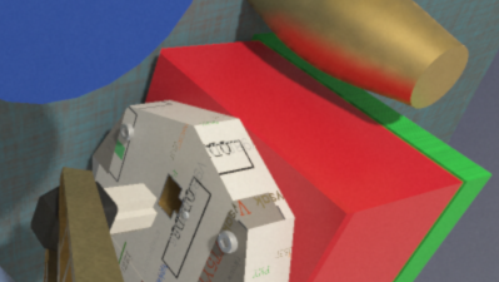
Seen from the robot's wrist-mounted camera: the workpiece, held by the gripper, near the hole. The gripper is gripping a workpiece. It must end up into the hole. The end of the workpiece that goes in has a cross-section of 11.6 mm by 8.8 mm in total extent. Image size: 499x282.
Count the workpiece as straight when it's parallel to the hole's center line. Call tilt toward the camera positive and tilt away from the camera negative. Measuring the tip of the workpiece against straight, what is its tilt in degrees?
-6°

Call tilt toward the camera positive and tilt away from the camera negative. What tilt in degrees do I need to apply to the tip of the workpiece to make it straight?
+6°

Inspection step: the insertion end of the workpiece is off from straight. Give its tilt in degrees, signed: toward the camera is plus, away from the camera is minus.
-6°

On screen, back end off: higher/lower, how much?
Higher, 3°

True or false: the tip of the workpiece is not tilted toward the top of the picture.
True

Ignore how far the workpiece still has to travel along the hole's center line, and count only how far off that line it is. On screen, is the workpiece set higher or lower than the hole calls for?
lower

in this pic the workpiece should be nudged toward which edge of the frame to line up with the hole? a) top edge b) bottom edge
a

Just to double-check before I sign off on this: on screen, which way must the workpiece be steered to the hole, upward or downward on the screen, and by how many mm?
Upward, 1.2 mm

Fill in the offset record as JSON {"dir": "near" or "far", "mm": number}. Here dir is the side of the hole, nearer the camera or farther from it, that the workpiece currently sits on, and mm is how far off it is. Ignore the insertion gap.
{"dir": "near", "mm": 7.0}

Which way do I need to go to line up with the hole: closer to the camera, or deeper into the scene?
Deeper into the scene.
